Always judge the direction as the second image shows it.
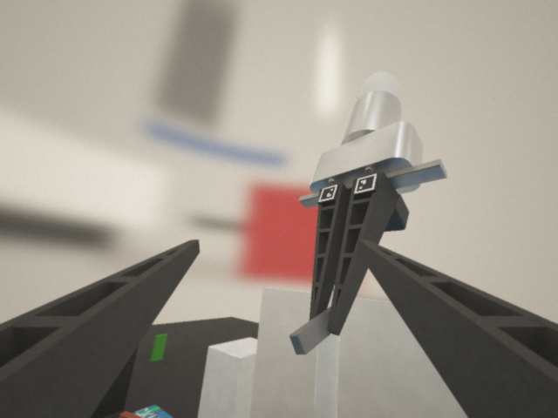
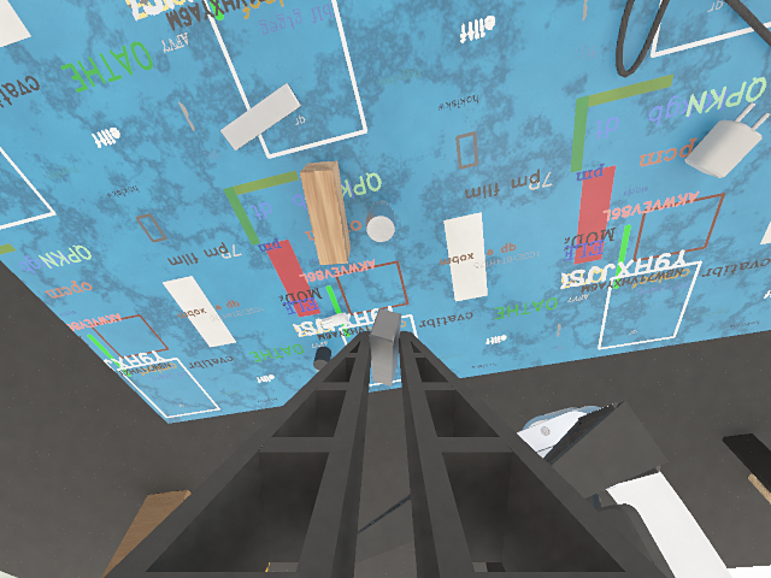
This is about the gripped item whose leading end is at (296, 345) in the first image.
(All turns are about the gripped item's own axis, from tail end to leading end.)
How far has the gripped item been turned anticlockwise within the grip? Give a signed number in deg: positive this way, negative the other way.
-16
